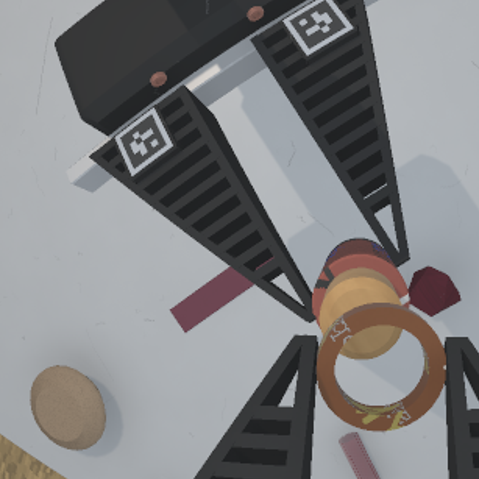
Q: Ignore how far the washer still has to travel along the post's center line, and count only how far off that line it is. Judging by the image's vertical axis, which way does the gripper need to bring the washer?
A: Up
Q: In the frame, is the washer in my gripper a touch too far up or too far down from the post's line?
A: down
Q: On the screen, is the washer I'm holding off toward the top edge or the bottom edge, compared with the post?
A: bottom
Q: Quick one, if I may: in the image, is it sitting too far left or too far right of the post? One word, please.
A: right
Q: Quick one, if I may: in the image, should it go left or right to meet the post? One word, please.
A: left
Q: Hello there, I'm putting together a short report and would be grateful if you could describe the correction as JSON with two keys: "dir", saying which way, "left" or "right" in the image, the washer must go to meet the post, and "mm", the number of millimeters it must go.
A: {"dir": "left", "mm": 3.3}
